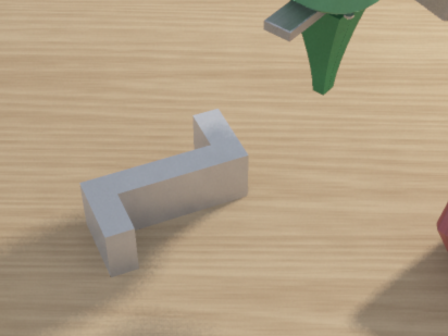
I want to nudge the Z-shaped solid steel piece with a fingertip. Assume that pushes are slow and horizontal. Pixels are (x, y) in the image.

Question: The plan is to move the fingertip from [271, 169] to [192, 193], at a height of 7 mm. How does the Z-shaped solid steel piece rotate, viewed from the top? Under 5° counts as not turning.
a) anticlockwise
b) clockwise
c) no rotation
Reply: c
